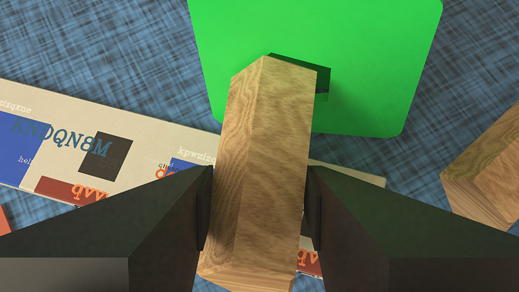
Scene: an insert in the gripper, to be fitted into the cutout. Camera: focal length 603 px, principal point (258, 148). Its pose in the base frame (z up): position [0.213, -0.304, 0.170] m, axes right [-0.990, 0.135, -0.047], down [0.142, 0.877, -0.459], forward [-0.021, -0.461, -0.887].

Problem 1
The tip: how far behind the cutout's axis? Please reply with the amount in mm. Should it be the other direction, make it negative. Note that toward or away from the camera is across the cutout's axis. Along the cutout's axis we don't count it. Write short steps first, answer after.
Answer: Tip at (277, 80), cutout at (288, 82)
Gap along the axis ≈ 0.4 mm
Pushed straight in, it lands at (277, 79)
Its miss has a component of 2.1 px toward the viewer
Scale that way ≈ 1.69 px/mm
Offset = 2.1 / 1.69 = 1.2 mm
=> -1.2

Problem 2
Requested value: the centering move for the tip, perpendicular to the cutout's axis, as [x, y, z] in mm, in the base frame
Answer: [-3.3, 0.9, -1.5]

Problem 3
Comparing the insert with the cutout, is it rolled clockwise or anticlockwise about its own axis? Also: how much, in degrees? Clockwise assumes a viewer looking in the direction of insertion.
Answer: 3 deg clockwise

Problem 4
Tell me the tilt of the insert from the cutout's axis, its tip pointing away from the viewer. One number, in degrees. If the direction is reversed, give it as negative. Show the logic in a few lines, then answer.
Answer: If it were straight, the insert would be seen about 57° from end-on
It's seen about 56° from end-on
Its tail end leans 57 - 56 = 1° toward the viewer, so its tip points away from the viewer
=> +1

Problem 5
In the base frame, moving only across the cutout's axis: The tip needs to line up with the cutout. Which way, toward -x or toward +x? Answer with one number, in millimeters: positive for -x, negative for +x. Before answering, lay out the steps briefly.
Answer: Move to the right ≈ 3.5 mm, along [-0.96, 0.25, -0.08]
Move away from the viewer ≈ 1.3 mm, along [0.08, -0.02, -1.00]
x: 3.5 × -0.96 + 1.3 × 0.08 = -3.3 mm
=> +3.3

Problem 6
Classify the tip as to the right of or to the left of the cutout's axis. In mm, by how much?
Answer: 3.5 mm left

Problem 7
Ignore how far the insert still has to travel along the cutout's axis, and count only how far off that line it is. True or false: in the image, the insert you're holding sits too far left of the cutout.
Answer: True

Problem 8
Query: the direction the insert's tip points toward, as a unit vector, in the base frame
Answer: [-0.26, -0.96, -0.01]

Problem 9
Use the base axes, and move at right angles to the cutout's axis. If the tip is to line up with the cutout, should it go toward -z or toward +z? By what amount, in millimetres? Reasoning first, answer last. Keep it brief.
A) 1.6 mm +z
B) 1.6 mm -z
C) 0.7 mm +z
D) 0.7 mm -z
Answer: Move to the right ≈ 3.5 mm, along [-0.96, 0.25, -0.08]
Move away from the viewer ≈ 1.3 mm, along [0.08, -0.02, -1.00]
z: 3.5 × -0.08 + 1.3 × -1.0 = -1.6 mm
=> B

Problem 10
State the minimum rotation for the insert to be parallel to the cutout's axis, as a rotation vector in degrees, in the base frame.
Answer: [-1, 0, 1]
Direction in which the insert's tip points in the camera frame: [0.13, -0.88, 0.46]
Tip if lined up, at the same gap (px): (288, 83)
